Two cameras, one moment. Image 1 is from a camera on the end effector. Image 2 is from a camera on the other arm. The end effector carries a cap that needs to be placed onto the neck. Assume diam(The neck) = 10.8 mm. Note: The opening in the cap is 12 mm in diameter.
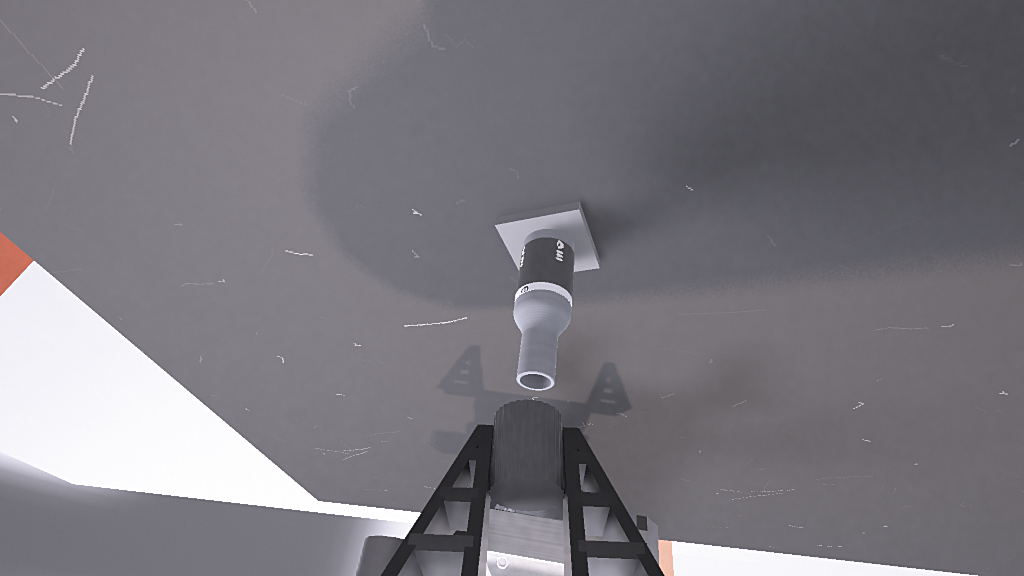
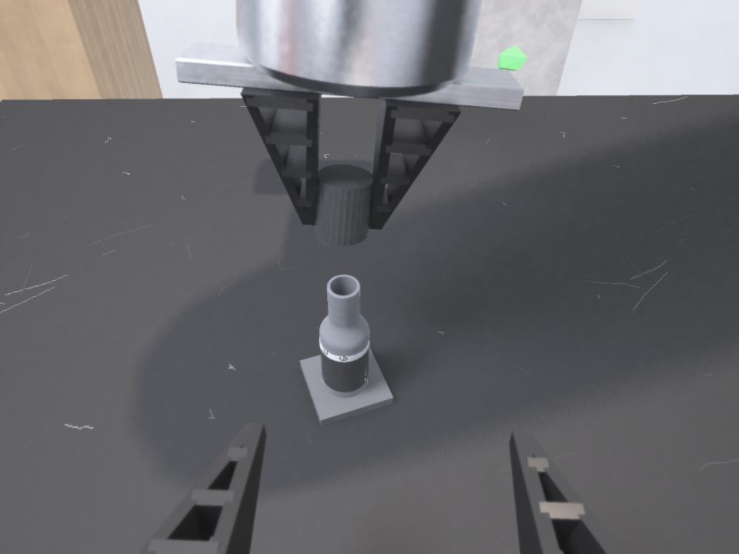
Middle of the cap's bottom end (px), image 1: [528, 419]
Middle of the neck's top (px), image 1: [535, 381]
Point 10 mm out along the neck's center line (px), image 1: [532, 414]
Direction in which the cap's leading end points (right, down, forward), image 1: [0.04, -0.68, 0.73]
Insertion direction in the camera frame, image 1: [0.12, -0.78, 0.62]
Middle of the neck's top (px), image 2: [343, 285]
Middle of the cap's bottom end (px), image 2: [341, 231]
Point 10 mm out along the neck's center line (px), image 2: [343, 263]
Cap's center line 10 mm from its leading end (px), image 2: [343, 203]
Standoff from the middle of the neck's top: 15.4 mm
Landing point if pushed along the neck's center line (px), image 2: [342, 266]
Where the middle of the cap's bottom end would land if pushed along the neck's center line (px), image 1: [533, 365]

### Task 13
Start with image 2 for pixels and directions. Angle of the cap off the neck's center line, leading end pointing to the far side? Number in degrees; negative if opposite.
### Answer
-8

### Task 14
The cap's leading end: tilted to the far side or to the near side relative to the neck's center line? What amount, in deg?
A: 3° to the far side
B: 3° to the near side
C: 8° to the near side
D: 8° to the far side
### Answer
C

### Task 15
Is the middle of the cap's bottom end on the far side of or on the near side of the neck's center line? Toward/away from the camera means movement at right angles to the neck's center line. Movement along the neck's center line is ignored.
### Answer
Far side

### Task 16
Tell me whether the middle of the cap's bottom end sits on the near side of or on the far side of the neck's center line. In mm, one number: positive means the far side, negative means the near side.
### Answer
+9.1

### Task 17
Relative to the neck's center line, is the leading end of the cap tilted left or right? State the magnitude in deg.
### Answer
5° left

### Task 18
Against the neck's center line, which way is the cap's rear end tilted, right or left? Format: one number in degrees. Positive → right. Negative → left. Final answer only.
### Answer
+5
